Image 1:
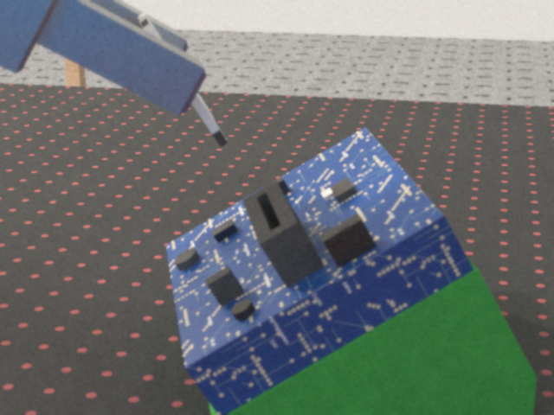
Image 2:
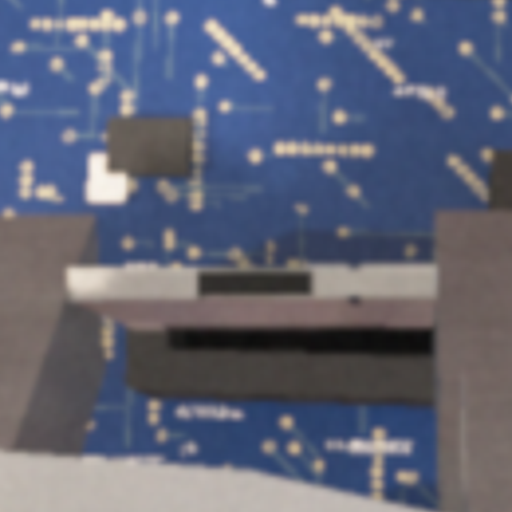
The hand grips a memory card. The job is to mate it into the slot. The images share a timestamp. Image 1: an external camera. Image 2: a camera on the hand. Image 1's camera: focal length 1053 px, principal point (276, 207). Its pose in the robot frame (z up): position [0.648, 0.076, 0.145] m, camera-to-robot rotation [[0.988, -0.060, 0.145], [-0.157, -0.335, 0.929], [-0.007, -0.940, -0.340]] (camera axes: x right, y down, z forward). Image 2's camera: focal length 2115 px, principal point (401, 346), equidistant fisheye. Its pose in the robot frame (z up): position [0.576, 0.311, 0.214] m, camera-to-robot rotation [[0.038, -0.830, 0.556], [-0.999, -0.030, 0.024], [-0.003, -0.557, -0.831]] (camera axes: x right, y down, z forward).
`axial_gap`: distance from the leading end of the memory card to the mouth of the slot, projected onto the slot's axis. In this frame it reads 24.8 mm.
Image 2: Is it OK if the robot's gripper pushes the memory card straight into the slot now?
No. Roll the memory card 2° clockwise, as seen from its tail end. Then push it straight in.
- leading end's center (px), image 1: (217, 131)
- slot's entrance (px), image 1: (268, 210)
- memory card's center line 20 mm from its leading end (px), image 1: (172, 64)
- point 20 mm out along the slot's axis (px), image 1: (228, 146)
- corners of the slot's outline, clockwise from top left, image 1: (256, 197), (265, 192), (281, 224), (270, 231)
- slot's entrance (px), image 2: (302, 337)
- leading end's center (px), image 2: (282, 315)
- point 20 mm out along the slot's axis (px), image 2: (285, 316)
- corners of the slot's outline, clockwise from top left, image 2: (168, 317), (438, 325), (437, 357), (167, 349)
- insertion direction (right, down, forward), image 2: [0.02, 0.08, 1.00]
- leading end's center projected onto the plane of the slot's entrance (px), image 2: (303, 341)
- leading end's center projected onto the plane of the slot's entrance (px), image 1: (266, 211)

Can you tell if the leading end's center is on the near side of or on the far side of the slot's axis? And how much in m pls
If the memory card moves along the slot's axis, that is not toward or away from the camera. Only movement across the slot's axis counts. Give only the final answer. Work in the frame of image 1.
0.000 m

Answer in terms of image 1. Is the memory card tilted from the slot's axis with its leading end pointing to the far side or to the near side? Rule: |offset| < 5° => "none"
none

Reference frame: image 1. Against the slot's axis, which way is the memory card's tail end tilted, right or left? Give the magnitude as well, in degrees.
2° left

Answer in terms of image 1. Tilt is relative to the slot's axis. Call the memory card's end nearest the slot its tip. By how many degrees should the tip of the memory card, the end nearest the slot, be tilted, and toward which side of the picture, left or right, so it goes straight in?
2° to the left
